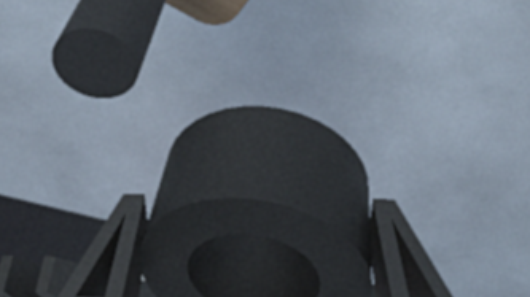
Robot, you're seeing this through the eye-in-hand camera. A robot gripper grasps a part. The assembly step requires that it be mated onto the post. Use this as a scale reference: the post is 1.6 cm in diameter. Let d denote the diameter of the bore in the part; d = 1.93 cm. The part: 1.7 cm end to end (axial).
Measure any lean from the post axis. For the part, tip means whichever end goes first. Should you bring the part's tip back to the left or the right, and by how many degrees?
The left, 1.7°

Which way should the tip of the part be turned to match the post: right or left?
Left

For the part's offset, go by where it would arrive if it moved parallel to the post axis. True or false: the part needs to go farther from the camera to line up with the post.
False

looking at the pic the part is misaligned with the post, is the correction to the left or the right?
to the left

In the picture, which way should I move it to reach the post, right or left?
left

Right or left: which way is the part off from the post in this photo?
It's off to the right.
